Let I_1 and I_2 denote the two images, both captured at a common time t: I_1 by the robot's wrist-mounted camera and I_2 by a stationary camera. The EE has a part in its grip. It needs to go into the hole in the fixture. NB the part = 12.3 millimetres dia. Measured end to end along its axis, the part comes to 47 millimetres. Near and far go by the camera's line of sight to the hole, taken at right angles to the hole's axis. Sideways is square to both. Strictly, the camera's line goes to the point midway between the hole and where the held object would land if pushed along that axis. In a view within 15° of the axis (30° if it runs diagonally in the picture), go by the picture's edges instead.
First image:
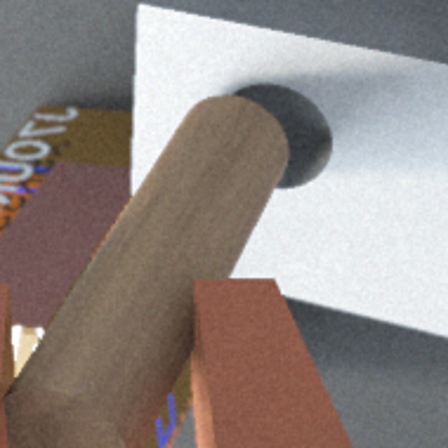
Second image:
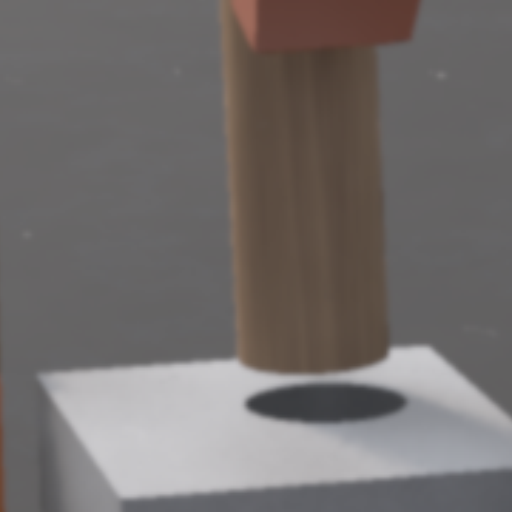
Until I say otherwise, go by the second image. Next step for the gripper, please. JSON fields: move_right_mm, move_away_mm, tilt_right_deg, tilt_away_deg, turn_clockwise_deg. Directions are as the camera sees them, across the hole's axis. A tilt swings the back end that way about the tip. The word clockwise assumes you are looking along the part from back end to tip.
{"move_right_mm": 0.9, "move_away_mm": -3.4, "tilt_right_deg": 2, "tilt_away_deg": 0, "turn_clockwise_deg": 0}
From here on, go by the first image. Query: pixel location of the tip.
x=233, y=144
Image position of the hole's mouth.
x=272, y=137
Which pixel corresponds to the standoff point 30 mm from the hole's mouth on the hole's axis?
x=183, y=298
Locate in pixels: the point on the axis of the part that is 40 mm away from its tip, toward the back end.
x=94, y=386
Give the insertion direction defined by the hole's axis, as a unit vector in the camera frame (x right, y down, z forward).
[0.37, -0.56, 0.74]
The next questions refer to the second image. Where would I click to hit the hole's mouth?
x=325, y=402
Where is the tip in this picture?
x=314, y=356
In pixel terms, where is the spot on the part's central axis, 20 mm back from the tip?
x=302, y=113
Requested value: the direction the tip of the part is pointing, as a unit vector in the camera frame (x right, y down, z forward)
[0.05, 0.98, 0.21]
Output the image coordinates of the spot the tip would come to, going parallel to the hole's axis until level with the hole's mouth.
x=314, y=392
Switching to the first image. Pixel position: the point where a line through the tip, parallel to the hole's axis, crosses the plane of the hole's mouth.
x=241, y=131
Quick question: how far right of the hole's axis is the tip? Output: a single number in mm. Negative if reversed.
-3
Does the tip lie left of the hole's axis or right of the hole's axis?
left
